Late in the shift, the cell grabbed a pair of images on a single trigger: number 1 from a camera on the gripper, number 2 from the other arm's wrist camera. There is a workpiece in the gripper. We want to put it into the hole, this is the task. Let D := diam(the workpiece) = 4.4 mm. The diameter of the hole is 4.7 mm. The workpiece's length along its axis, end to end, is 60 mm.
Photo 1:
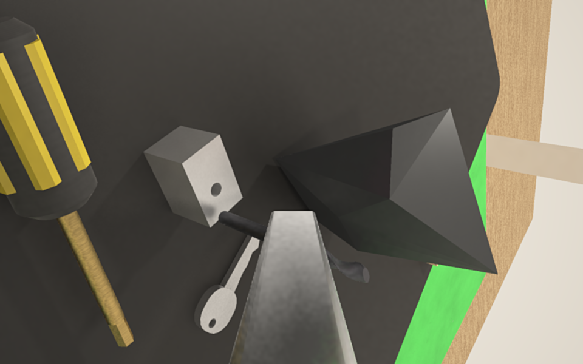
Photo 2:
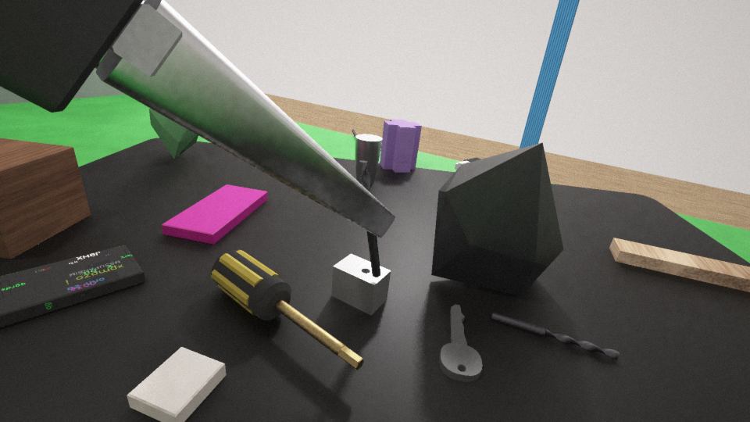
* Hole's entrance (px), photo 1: [216, 189]
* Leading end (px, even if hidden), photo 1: [223, 217]
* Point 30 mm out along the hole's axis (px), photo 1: [288, 213]
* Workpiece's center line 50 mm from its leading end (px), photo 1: [333, 262]
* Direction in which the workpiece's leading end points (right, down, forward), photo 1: [-0.66, -0.17, 0.73]
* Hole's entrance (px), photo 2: [365, 270]
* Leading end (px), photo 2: [376, 275]
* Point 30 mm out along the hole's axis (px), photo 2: [370, 219]
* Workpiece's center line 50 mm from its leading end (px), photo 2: [366, 183]
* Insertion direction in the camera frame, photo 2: [-0.09, 0.90, 0.44]
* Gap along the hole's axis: 2.6 mm
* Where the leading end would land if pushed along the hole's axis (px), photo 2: [376, 279]
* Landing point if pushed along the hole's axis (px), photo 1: [217, 215]

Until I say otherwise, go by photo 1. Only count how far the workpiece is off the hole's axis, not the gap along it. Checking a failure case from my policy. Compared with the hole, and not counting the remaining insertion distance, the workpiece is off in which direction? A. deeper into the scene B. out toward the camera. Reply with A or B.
A

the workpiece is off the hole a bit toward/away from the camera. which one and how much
away, 4.7 mm

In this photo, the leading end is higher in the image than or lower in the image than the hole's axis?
Lower

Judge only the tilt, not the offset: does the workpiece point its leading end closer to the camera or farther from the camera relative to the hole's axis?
Farther

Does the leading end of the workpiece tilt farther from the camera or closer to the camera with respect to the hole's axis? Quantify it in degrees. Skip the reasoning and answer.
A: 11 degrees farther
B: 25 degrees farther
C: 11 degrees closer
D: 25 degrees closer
A

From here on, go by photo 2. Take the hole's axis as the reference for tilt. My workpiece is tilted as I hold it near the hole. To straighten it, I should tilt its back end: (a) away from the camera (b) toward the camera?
a
